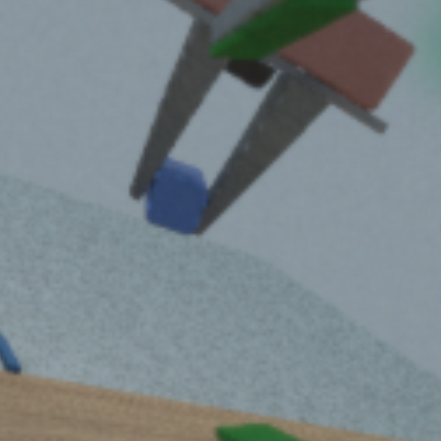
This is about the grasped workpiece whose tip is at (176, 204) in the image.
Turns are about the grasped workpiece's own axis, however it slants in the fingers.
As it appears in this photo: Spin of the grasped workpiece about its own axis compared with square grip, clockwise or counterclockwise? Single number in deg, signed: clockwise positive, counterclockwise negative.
-12
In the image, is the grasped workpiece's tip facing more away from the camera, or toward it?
toward
